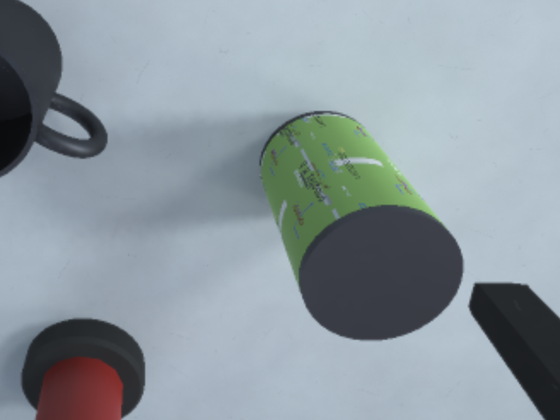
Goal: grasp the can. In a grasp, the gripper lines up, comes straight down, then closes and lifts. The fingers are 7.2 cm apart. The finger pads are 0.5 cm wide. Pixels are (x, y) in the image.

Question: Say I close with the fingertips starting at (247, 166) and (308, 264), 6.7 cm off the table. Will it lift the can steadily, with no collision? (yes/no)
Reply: no
